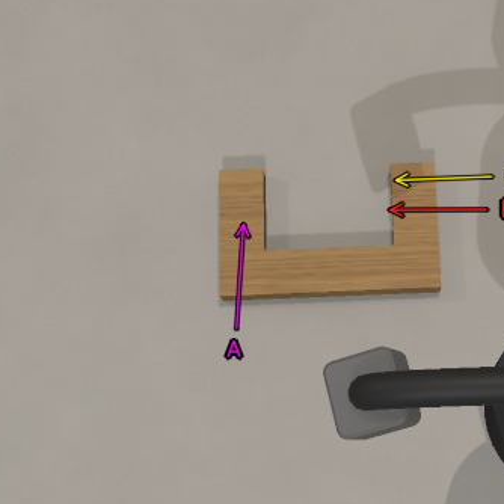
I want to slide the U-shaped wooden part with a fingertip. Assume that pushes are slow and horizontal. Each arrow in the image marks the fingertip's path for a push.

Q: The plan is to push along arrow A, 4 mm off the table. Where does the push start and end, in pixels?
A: From [236, 328] to [243, 224]

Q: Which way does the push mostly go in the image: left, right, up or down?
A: up

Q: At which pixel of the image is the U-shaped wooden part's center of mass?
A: [329, 244]

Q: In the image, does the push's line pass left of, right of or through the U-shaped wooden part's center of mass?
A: Left of it

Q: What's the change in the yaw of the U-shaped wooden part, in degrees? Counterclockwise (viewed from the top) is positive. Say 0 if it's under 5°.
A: -29
